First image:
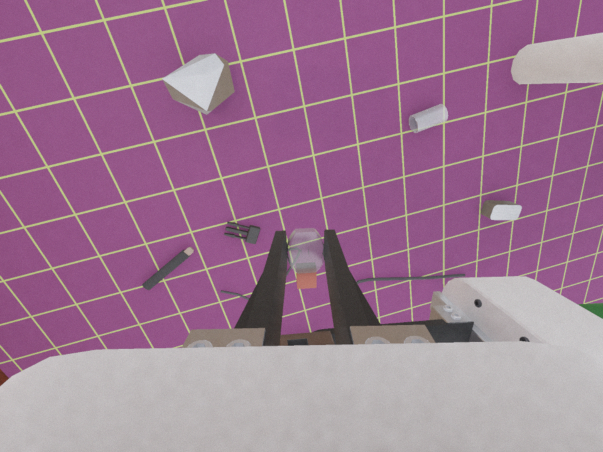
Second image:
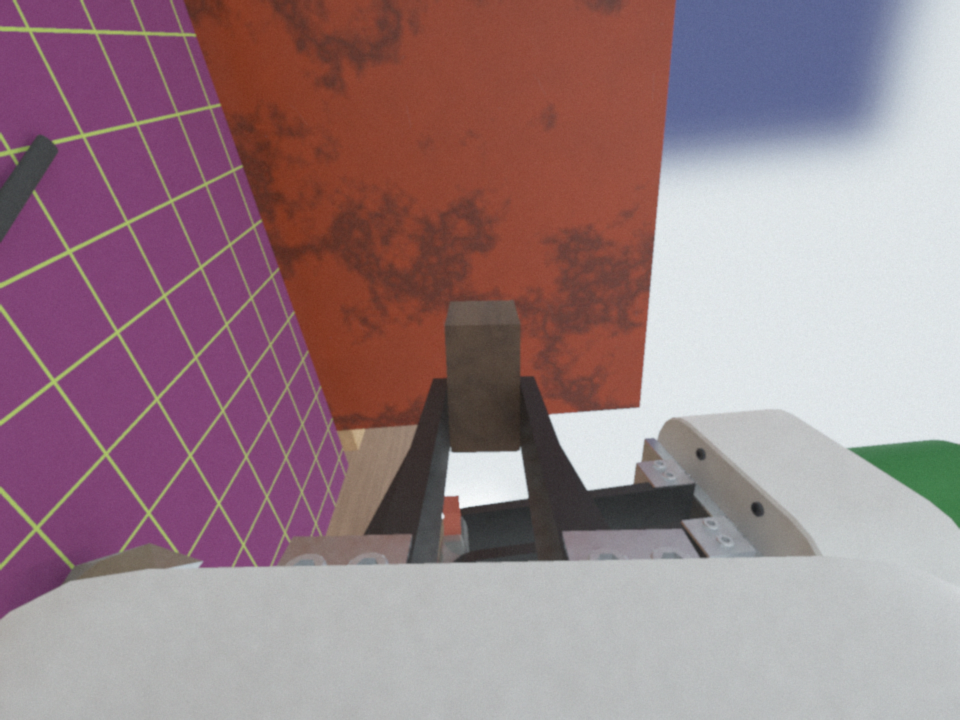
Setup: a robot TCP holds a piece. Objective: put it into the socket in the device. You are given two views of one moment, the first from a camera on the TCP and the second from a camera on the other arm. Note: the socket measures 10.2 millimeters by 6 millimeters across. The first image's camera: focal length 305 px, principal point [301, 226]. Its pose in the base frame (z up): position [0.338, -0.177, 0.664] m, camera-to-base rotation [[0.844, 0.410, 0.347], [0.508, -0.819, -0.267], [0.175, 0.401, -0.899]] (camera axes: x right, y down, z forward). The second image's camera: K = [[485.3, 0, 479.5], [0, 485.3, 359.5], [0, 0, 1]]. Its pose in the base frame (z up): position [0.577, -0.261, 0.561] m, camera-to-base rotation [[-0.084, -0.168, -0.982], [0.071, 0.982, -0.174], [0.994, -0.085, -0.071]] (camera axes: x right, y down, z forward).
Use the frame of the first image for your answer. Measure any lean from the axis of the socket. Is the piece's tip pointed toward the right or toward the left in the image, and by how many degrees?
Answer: Toward the right, 2°
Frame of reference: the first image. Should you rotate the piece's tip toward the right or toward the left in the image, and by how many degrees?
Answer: Toward the left, 2°
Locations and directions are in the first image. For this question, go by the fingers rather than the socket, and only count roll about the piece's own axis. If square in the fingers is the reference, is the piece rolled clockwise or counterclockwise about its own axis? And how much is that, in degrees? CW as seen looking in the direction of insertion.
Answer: 4 deg counterclockwise
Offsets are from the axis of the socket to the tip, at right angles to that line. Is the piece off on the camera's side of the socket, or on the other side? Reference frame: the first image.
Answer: the other side
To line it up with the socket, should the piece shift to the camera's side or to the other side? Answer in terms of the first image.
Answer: the camera's side
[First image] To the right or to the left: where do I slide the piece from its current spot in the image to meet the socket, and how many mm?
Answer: To the left, 4.0 mm
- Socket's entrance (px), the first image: [297, 343]
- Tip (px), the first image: [306, 285]
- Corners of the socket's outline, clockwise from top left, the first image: [287, 340], [306, 338], [308, 346], [288, 348]
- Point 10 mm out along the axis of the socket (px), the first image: [298, 326]
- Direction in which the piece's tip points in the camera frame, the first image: [0.03, 0.95, 0.32]
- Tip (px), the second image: [451, 504]
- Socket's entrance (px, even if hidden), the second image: [479, 424]
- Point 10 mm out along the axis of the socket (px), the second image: [480, 451]
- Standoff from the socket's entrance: 27.1 mm
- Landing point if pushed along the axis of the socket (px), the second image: [447, 433]
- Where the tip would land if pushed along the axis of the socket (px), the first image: [305, 329]
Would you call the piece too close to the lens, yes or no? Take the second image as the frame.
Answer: Yes
